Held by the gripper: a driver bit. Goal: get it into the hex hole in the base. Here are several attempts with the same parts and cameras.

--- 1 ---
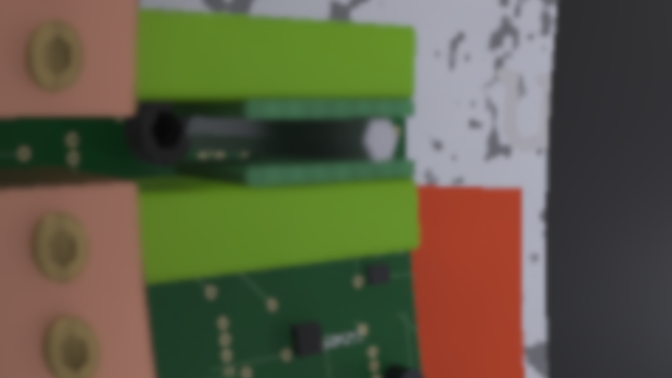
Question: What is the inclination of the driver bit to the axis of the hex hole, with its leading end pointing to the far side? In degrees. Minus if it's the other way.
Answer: -8
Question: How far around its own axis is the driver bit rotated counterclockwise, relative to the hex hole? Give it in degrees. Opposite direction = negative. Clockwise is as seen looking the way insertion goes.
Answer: 2
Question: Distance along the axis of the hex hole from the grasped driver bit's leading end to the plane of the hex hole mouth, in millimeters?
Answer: 9.8 mm

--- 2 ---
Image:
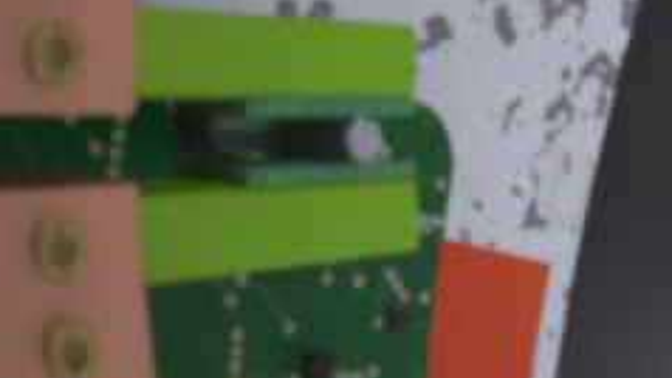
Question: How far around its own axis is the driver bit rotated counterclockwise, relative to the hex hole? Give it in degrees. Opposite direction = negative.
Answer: -2
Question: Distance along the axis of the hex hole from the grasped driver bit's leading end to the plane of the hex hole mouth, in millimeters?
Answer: 0.3 mm

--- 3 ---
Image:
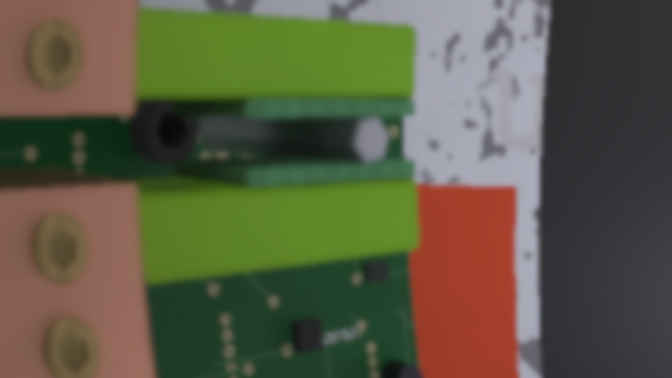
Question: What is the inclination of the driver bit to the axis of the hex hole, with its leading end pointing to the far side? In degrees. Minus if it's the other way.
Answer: -2
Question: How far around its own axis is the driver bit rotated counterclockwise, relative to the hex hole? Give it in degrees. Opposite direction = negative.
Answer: 10
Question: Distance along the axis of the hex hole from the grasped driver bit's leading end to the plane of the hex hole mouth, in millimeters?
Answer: 11.4 mm

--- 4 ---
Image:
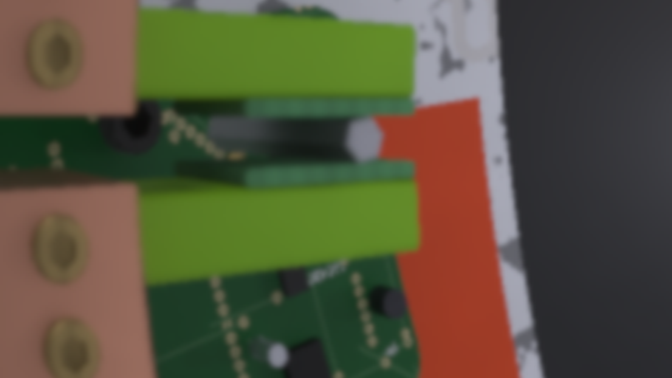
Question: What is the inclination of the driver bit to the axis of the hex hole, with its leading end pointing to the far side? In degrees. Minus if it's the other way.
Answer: 0
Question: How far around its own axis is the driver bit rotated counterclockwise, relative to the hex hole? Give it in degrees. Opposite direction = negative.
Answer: 0
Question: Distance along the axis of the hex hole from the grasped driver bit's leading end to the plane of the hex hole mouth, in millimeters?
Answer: 23.7 mm

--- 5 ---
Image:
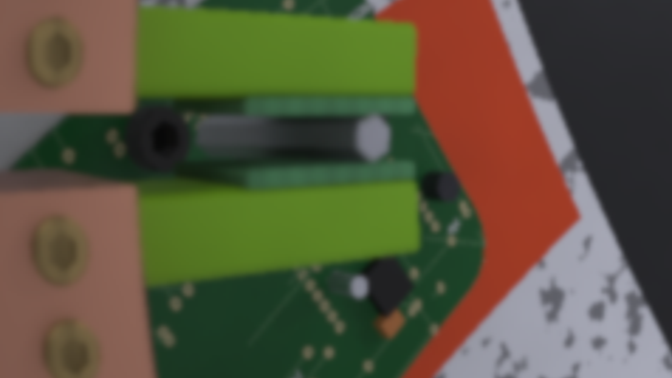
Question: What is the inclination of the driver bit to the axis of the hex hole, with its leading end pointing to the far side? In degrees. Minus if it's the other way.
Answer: -3
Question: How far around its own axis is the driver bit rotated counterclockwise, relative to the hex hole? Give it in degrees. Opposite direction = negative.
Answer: -12
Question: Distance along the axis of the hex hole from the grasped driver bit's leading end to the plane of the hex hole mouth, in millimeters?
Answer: 19.9 mm

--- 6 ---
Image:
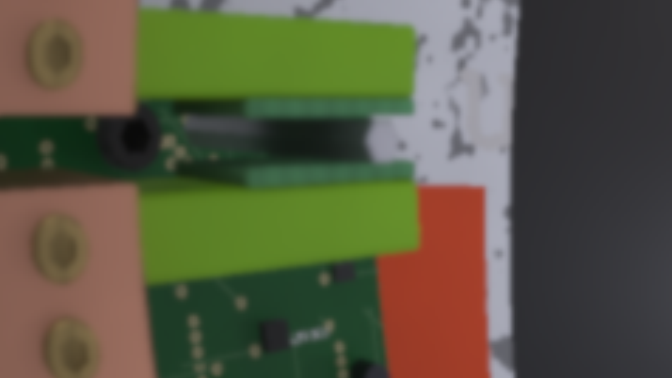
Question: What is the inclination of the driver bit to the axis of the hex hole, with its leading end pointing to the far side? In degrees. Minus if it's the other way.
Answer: -9
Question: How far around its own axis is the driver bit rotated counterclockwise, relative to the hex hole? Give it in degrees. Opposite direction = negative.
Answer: -1
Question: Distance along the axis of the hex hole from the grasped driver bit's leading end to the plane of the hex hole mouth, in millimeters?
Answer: 19.4 mm

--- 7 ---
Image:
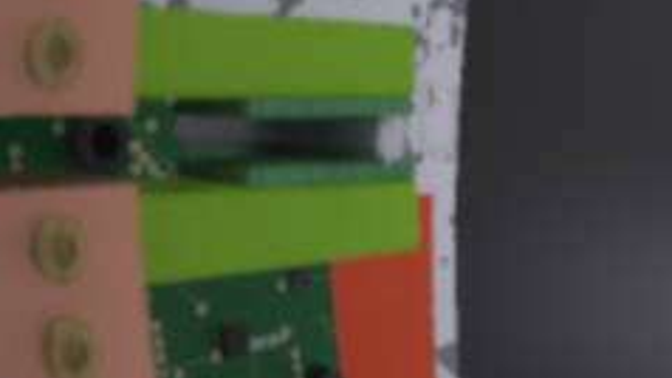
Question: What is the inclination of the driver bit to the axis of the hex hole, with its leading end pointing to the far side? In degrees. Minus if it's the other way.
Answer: -7
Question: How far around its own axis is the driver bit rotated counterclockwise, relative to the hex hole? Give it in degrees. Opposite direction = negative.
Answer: 12
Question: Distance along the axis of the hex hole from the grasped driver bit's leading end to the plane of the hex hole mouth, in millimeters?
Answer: 23.5 mm

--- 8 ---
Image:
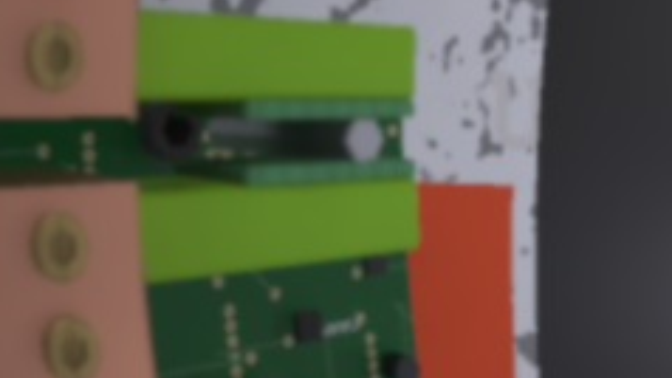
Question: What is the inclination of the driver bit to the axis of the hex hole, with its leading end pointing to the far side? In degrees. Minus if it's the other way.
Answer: 0
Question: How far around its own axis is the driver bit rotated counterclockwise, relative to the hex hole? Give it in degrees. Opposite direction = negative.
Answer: 0
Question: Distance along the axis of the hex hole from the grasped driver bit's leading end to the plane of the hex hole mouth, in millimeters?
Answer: 17.8 mm
